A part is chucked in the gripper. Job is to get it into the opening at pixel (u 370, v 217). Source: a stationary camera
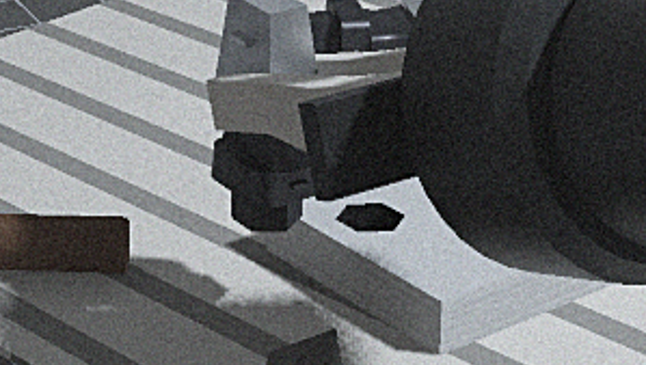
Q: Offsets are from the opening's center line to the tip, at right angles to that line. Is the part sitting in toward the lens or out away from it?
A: in
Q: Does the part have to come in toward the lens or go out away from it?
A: out
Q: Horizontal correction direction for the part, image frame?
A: right
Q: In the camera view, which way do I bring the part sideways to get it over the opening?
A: To the right
